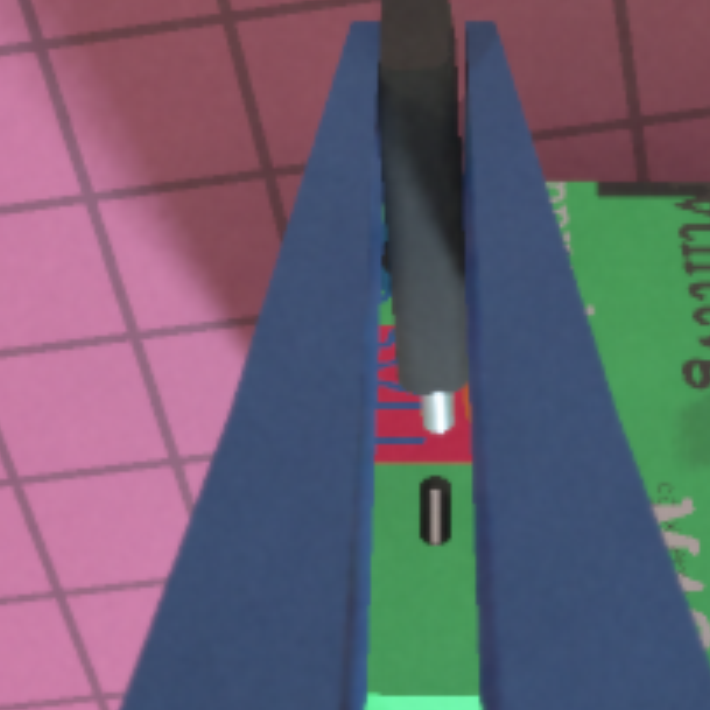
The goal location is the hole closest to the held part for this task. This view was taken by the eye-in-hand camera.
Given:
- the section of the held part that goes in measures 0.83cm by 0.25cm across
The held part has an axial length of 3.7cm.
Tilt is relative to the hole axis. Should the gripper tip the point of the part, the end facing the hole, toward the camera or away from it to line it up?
Toward the camera

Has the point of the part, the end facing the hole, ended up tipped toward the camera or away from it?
Away from it

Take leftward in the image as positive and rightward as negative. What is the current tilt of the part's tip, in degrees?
-3°

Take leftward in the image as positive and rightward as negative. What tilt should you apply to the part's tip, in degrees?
3°

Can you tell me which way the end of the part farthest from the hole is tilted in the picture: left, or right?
Left

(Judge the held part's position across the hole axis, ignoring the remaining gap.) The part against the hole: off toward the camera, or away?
toward the camera

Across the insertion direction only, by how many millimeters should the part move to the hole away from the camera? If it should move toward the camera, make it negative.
+6 mm
